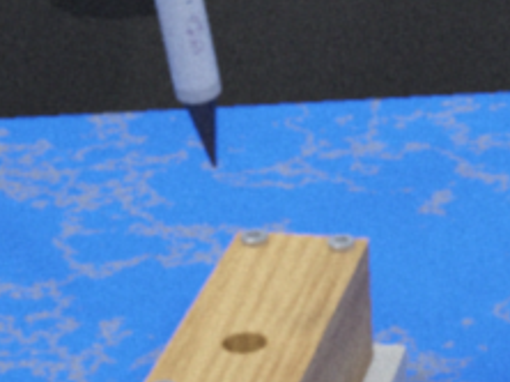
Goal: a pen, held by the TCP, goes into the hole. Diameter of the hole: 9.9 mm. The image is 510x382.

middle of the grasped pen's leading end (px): (214, 167)
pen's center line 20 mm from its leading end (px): (197, 83)
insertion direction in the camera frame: [-0.01, 0.89, 0.45]
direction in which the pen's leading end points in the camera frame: [0.08, 0.83, 0.55]

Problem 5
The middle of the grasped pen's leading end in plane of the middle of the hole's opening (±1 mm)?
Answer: no
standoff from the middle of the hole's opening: 38.6 mm
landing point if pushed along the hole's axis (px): (227, 328)

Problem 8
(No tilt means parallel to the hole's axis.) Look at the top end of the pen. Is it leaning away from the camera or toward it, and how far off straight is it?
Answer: Toward the camera, 6 degrees

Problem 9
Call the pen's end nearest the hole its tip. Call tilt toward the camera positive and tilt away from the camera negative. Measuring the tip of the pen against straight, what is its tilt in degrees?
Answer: -6°

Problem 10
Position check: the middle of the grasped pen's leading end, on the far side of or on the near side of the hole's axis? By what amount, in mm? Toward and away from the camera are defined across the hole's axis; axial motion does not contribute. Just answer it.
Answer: 7.0 mm to the far side

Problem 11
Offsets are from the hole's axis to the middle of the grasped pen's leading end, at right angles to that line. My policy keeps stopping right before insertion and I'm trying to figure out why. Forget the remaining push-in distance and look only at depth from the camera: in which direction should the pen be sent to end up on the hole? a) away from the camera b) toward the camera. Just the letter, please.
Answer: b

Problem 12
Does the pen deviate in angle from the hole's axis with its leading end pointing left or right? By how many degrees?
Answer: 6° right

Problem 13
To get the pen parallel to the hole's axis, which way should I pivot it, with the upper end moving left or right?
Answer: right

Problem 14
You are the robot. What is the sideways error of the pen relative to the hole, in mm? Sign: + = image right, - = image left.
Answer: -3.5 mm

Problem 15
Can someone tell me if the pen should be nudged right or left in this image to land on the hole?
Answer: It should be nudged right.
